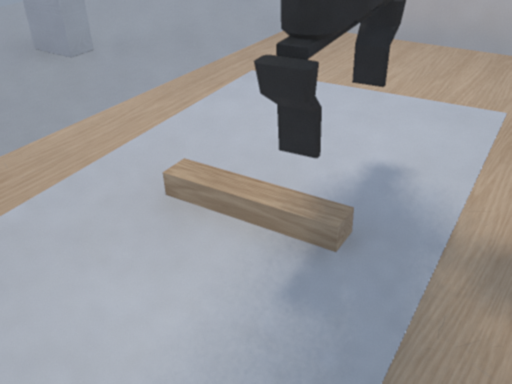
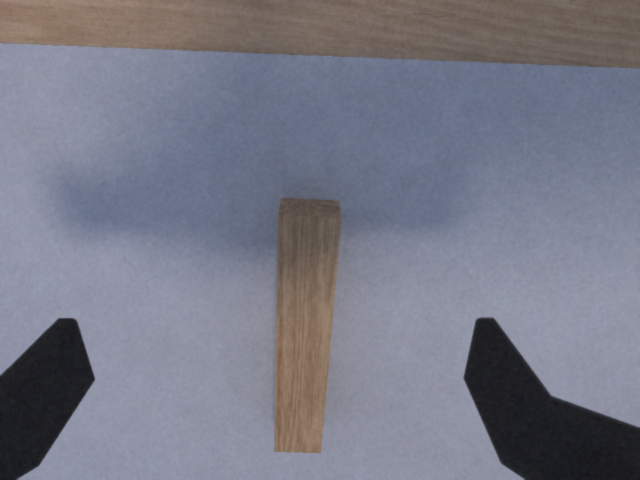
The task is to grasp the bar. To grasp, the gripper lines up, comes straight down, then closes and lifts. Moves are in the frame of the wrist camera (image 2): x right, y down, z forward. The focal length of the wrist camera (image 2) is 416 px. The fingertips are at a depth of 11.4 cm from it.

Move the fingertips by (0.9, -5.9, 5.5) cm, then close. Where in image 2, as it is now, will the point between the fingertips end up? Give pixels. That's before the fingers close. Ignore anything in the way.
(313, 170)

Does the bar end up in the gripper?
No
